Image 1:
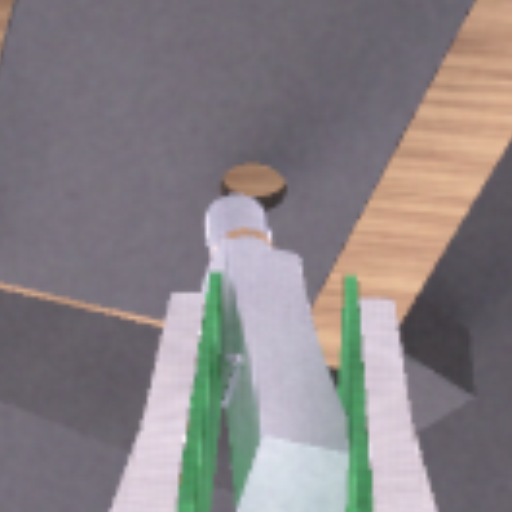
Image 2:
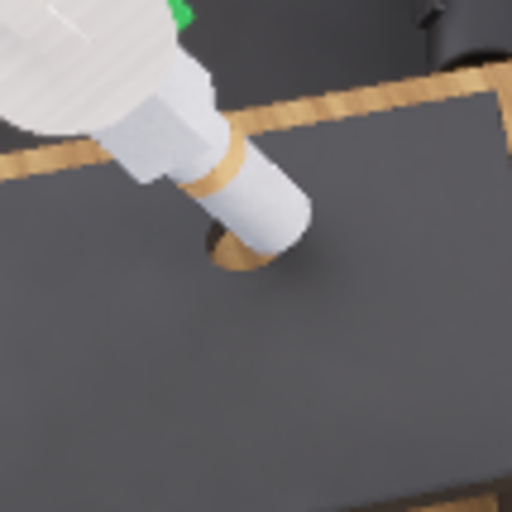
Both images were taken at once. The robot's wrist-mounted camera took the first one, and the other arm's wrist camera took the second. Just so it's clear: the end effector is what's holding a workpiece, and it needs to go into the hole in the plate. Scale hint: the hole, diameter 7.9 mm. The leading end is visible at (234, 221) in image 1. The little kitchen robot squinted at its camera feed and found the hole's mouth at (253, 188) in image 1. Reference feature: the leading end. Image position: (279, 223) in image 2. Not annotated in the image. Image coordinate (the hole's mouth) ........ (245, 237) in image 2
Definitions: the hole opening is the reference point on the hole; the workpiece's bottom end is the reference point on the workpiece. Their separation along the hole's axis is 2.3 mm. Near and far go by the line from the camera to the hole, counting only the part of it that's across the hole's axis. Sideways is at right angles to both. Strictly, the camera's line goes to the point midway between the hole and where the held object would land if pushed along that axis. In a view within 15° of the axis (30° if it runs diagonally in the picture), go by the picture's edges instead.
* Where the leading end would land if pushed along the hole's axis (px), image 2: (284, 238)
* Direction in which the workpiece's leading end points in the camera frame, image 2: [0.43, 0.45, 0.78]
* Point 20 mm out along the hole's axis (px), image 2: (195, 95)
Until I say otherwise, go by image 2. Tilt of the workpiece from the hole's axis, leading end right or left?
Right
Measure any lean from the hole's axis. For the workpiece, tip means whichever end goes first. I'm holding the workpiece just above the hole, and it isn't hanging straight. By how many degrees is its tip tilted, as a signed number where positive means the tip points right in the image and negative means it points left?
22°
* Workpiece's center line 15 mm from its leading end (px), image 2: (182, 134)
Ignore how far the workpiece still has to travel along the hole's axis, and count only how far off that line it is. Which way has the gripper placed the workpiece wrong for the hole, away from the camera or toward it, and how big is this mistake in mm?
Toward the camera, 2 mm.
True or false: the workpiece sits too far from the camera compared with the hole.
False
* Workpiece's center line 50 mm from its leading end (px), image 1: (288, 438)
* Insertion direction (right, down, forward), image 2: [0.04, 0.56, 0.83]
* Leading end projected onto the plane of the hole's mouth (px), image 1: (235, 207)
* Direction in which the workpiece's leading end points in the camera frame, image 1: [-0.12, -0.43, 0.89]
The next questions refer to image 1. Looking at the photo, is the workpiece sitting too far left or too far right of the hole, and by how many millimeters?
Too far left, 2 mm
